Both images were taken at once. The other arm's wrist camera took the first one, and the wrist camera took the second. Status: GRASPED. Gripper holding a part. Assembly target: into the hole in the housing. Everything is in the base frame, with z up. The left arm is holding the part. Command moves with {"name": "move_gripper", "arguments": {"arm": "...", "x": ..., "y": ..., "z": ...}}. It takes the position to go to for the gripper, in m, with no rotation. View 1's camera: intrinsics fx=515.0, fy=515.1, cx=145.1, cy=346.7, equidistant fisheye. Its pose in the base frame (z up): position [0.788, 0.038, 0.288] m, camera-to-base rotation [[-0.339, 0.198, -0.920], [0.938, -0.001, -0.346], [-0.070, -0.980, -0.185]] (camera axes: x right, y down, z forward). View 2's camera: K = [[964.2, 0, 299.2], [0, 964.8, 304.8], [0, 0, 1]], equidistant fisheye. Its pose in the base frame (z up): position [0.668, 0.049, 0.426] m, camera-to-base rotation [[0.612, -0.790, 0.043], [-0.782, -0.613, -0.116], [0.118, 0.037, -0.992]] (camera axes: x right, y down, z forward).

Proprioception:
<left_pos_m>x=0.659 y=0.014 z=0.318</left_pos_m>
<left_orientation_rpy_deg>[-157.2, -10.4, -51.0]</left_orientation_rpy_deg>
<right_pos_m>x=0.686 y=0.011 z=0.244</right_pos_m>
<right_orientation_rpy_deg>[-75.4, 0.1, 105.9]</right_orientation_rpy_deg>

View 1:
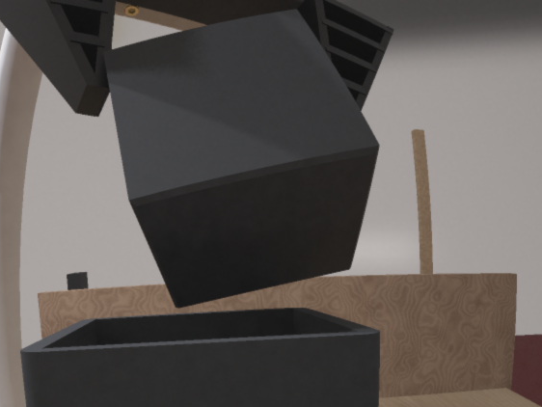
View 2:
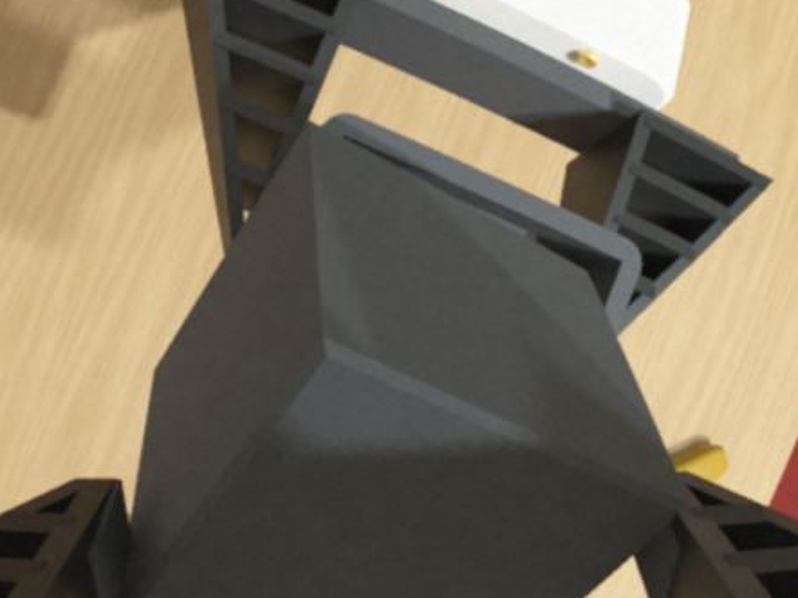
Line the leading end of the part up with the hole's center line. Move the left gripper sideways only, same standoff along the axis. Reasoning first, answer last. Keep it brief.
Now at x=0.659 y=0.014 z=0.318
Move by x=0.003 y=-0.015 z=0.000
x: 0.659 + 0.003 = 0.662
y: 0.014 - 0.015 = -0.001
z: 0.318 + 0.000 = 0.318
So: {"name": "move_gripper", "arguments": {"arm": "left", "x": 0.662, "y": -0.001, "z": 0.318}}
